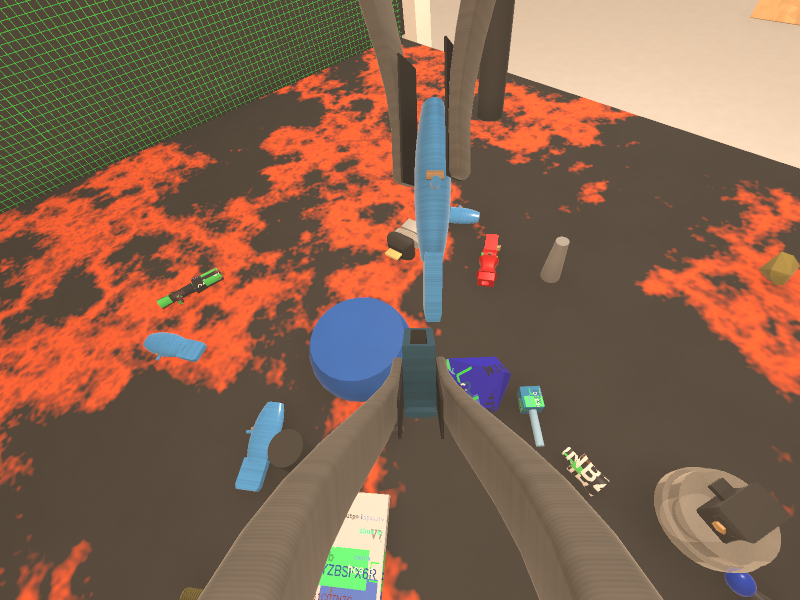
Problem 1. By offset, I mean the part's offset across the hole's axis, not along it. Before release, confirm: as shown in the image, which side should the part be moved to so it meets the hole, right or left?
Left

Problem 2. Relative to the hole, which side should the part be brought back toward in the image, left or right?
Left
